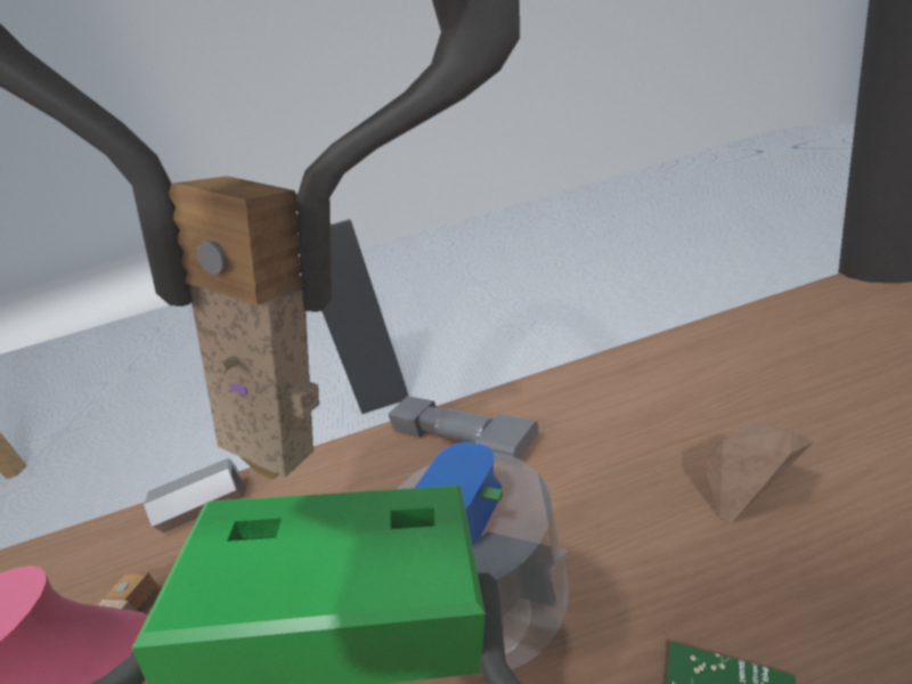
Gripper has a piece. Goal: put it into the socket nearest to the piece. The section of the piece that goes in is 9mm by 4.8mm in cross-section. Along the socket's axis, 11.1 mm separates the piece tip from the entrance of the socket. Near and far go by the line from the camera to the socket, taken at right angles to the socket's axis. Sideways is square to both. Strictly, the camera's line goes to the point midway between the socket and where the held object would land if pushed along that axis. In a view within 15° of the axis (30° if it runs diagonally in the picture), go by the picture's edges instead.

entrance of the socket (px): (255, 529)
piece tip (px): (268, 473)
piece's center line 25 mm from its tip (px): (256, 366)
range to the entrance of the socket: 11.0 cm
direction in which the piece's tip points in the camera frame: [-0.10, 0.88, 0.47]
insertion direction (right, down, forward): [-0.02, 0.91, 0.41]
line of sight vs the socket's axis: 47 deg
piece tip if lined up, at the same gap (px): (246, 486)
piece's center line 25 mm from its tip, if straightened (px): (248, 361)

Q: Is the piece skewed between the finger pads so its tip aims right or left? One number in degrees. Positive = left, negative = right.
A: 0

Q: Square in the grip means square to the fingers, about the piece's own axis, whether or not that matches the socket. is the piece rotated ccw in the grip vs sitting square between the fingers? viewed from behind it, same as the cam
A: no

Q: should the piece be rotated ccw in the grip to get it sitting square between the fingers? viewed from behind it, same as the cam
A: yes

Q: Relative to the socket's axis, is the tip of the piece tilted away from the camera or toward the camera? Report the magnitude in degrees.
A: away, 5 deg

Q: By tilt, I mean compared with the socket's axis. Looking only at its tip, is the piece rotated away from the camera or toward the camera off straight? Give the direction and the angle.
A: Away from the camera, 5°

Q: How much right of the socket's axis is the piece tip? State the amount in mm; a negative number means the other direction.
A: +4.4

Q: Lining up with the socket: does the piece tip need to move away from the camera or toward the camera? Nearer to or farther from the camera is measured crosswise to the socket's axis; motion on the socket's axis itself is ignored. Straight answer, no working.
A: toward

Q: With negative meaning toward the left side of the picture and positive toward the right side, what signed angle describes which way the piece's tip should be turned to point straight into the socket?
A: +2°

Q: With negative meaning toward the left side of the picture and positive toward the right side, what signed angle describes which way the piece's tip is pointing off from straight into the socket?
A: -2°

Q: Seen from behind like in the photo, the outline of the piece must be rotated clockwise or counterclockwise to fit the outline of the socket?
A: counterclockwise

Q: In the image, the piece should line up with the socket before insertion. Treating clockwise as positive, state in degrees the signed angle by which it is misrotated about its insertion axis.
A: +30°
